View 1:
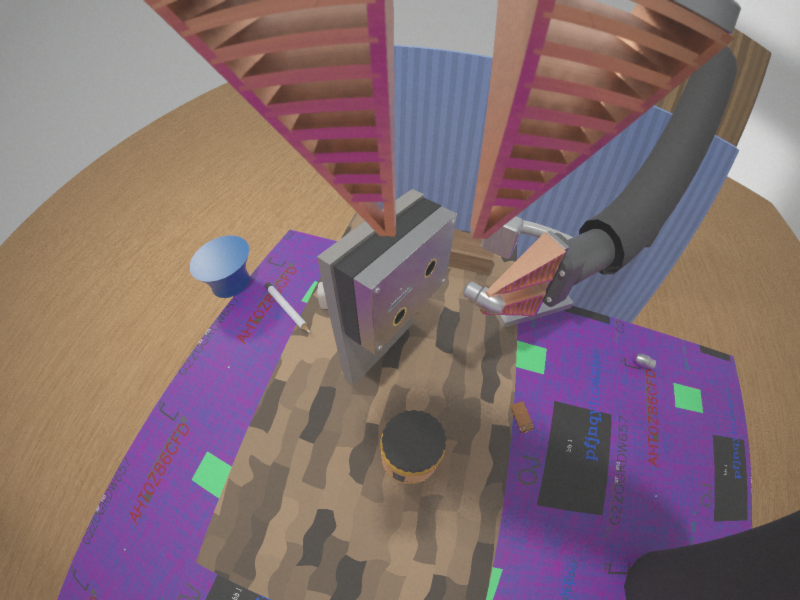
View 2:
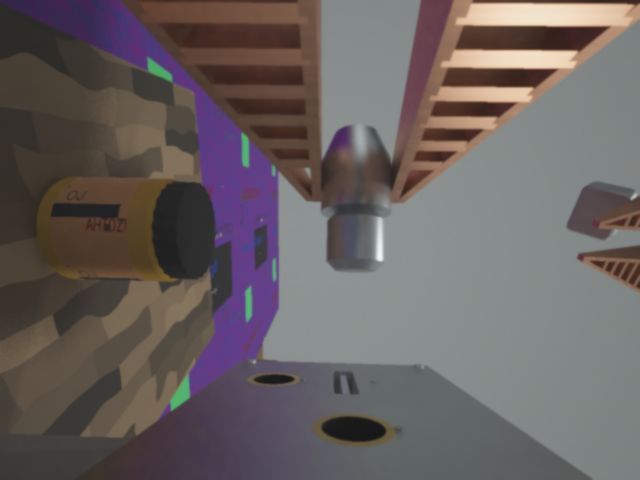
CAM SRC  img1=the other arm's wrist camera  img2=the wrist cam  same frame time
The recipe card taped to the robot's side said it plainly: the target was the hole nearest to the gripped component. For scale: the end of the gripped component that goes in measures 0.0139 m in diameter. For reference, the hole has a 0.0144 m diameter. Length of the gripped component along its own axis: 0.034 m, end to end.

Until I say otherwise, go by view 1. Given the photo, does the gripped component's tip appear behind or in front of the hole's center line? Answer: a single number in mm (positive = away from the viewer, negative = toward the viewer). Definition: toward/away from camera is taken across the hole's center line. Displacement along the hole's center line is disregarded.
0.0
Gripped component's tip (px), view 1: x=466, y=287
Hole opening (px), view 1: x=430, y=268
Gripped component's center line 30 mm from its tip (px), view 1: x=498, y=305
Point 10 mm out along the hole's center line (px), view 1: x=440, y=273
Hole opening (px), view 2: x=353, y=428
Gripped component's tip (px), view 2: x=355, y=270
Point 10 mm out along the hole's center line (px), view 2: x=353, y=380
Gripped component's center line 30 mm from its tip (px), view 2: x=356, y=151
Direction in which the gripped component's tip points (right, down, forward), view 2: [-0.02, 0.99, -0.15]
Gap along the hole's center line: 34.9 mm
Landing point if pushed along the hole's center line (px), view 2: x=353, y=428
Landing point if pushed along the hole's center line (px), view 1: x=430, y=268
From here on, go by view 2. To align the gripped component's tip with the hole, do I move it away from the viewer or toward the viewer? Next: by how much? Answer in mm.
Away, 0.1 mm
